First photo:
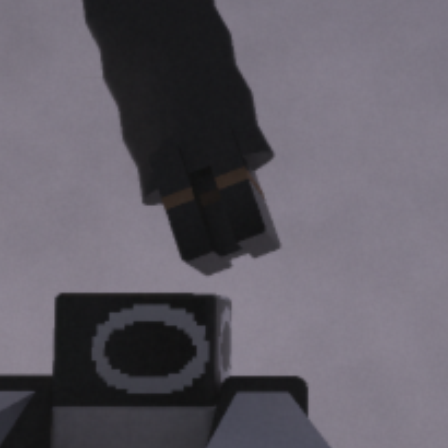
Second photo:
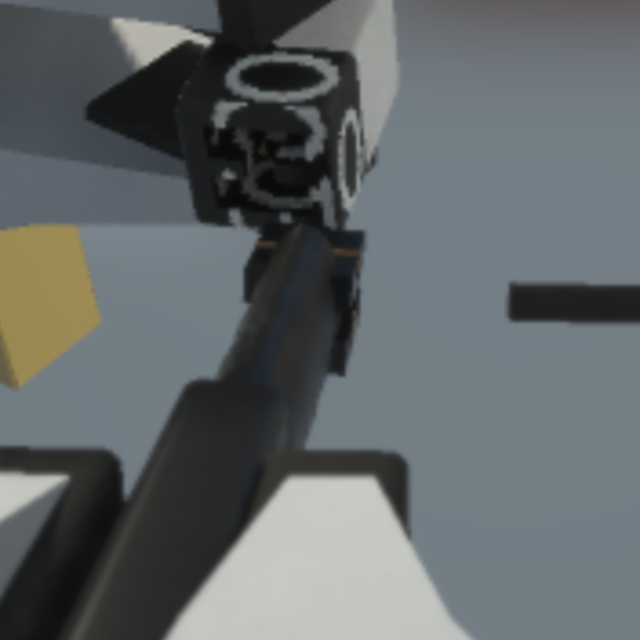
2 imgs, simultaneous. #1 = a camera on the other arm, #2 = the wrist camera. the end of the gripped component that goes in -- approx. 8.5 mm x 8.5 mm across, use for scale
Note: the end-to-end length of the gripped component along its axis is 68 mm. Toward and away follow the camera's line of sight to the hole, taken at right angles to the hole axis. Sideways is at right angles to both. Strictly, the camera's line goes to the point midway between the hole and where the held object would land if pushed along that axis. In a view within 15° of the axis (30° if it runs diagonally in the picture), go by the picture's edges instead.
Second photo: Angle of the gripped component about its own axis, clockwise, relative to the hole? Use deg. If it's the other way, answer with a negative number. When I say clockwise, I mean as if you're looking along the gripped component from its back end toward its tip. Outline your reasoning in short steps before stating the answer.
Across its tip, its midline runs from (267, 265) to (360, 275)
Matched to the hole, that would run from (267, 270) to (360, 271)
So it's rolled about 6° clockwise
Final answer: 6
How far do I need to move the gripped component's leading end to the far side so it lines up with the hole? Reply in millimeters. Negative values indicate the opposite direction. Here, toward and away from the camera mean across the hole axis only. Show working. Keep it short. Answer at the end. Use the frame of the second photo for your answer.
The second photo: tip at (313, 270), hole at (259, 172)
The first photo: tip at (234, 255), hole at (150, 295)
Let g be the gap along the axis, d the offset away from the second photo's camera, and s the offset to the right in the second photo
s ≈ 7.7 mm
In the second photo it looks 5.6 mm out along the axis: 0.66 g + 0.75 d - 0.04 s = 5.6
In the first photo it looks 4.0 mm out along the axis: 1.0 g + 0.02 d - 0.02 s = 4.0
Solving: g = 4.1 mm, d = 4.3 mm
Final answer: -4.3
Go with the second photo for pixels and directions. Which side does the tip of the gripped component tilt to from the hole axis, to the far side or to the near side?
Far side
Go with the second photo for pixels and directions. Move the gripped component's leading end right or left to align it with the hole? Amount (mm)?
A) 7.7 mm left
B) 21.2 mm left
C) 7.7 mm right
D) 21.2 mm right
A
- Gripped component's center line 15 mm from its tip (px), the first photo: (189, 121)
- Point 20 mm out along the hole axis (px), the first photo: (155, 81)
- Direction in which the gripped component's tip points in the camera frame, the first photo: [0.34, 0.91, -0.22]
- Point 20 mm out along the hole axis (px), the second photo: (182, 330)
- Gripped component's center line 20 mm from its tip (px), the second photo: (278, 367)
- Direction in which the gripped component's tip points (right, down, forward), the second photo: [-0.01, -0.31, 0.95]
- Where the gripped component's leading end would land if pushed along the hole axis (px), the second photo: (325, 240)
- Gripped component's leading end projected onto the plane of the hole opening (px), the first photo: (234, 297)
